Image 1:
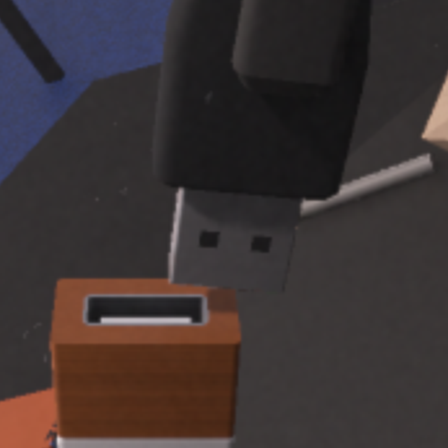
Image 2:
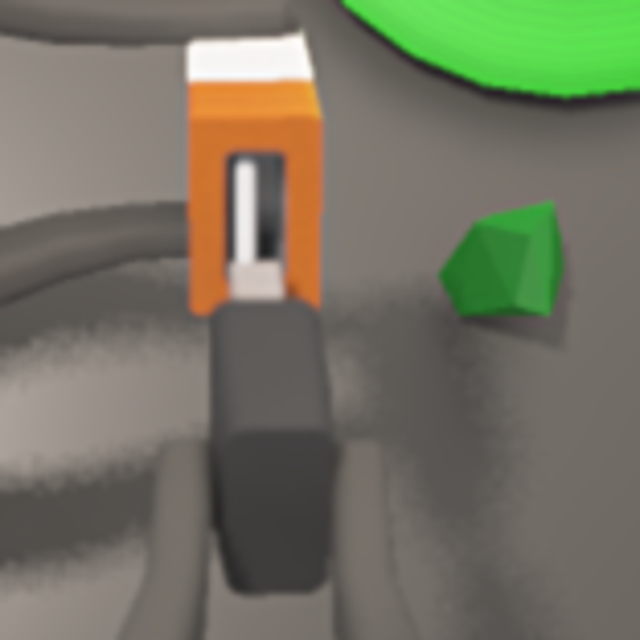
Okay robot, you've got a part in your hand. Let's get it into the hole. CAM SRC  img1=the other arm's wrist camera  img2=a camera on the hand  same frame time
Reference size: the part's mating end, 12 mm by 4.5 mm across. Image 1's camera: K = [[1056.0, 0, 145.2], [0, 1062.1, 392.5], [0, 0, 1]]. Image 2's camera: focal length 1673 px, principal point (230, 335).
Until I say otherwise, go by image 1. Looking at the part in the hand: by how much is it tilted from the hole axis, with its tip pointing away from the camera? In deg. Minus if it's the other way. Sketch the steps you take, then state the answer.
If it were straight, the part would be seen about 57° from end-on
It's seen about 59° from end-on
Its back end leans 59 - 57 = 2° farther from the camera, so its tip points closer to the camera
Answer: -2
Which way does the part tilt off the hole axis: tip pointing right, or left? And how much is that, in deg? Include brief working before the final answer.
Tip at (225, 278)
10 mm back along its center line: (240, 192)
If it were straight, that would be at (230, 193)
The difference has a component of 9.9 px right
At about 10.05 px/mm, that's 9.9 / 10.05 = 1.0 mm
Its back end leans asin(1.0 / 10) = 6° that way, so its tip points left
Answer: 6° left
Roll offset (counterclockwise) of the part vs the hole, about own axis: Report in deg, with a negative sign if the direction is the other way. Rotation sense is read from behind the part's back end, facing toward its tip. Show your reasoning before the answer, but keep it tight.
Across its tip, its midline runs from (169, 273) to (281, 283)
Matched to the hole, that would run from (169, 273) to (281, 283)
So it's rolled about 0°
Answer: 0
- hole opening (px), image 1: (145, 309)
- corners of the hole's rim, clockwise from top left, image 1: (88, 296), (202, 296), (204, 323), (86, 323)
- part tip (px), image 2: (254, 317)
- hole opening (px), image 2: (255, 217)
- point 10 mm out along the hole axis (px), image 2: (259, 257)
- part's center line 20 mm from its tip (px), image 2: (268, 435)
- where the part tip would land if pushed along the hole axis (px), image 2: (252, 299)
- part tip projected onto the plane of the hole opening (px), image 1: (223, 311)
